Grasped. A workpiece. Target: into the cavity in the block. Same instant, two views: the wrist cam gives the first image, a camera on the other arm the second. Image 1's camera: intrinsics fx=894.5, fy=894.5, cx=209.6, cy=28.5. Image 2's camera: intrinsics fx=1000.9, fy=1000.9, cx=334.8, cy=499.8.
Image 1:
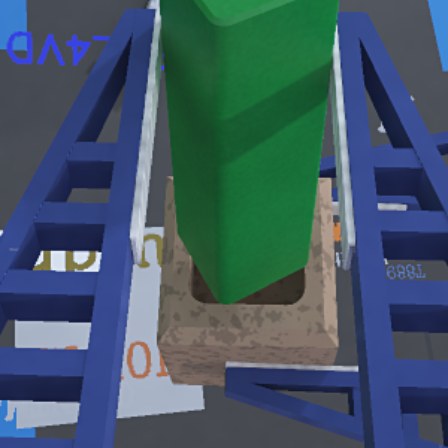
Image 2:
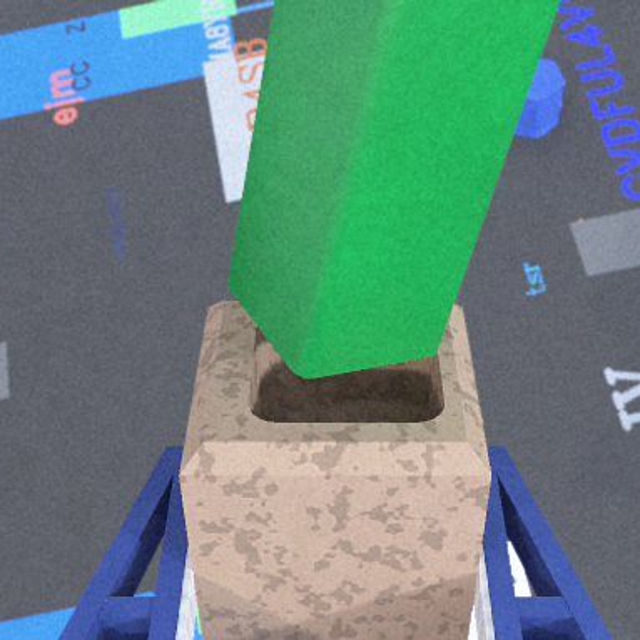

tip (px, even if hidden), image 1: (241, 246)
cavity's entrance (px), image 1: (247, 246)
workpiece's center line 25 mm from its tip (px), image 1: (243, 158)
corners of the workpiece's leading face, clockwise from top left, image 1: (177, 229), (259, 191), (308, 263), (222, 306)
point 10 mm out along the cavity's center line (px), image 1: (246, 227)
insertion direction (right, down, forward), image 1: [0.05, 0.54, 0.84]
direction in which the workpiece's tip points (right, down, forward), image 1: [0.02, 0.70, 0.71]
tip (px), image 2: (331, 321)
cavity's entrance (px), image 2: (345, 364)
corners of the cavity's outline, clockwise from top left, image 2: (257, 313), (432, 313), (447, 422), (246, 422)
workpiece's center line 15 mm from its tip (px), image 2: (364, 190)
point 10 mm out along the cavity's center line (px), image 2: (346, 282)
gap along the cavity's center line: 5.0 mm
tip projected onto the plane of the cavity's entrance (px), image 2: (331, 360)
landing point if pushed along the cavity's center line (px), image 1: (242, 255)
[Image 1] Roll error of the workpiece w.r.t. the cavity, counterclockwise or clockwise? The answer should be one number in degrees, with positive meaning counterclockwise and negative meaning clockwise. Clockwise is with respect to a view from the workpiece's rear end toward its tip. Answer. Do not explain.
30
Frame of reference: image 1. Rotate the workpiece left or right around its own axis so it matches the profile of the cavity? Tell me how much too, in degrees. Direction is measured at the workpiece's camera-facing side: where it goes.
30° left
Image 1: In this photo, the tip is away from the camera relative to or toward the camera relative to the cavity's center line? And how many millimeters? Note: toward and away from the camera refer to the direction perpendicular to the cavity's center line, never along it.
1.5 mm toward
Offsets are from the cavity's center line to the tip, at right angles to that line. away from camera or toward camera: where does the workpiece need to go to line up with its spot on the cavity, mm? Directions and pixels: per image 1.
away from camera, 1.5 mm
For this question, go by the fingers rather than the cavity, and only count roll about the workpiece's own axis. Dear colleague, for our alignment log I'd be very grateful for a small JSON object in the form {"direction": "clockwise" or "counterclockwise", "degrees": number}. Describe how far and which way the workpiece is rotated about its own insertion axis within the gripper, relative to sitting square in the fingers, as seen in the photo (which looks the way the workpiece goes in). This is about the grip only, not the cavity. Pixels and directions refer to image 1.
{"direction": "counterclockwise", "degrees": 30}
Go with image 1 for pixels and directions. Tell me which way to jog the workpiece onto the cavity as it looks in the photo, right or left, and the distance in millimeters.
Right, 0.9 millimeters
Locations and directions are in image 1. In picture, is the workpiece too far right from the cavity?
No
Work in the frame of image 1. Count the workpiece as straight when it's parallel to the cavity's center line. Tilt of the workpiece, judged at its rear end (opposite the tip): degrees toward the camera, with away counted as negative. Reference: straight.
-12°
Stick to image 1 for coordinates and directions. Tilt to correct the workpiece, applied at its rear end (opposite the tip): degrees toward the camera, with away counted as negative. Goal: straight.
12°
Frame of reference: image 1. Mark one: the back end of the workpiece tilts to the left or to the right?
right
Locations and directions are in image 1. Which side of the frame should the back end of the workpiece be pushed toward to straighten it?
Left
